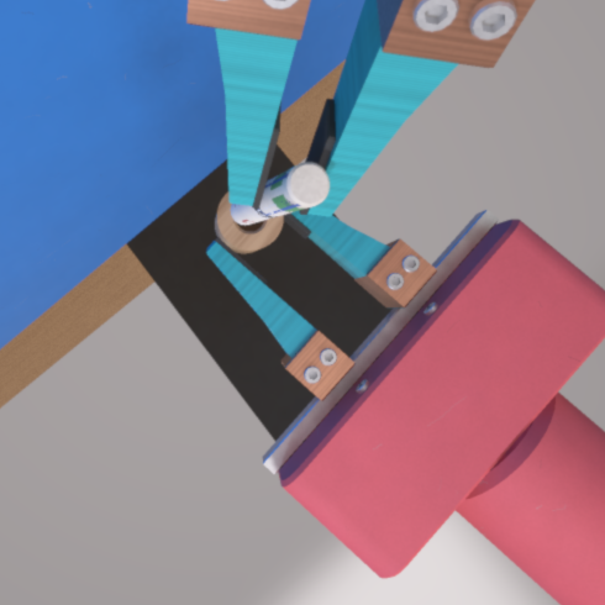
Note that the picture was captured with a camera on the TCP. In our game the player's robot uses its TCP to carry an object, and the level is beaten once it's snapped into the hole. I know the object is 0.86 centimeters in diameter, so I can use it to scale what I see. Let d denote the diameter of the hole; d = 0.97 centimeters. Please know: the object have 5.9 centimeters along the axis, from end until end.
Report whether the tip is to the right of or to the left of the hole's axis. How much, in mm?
left, 3.5 mm

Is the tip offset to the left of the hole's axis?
yes

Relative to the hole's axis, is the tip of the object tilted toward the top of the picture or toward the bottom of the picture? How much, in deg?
up, 1°

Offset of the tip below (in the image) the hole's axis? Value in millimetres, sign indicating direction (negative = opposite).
0.2

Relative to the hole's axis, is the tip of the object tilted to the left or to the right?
left
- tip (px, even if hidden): (244, 210)
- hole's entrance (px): (250, 216)
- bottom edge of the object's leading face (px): (244, 223)
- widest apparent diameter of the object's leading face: 25 px
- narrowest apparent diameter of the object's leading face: 25 px
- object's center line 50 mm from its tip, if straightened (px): (263, 183)
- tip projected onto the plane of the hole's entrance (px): (239, 217)
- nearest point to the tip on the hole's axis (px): (256, 209)
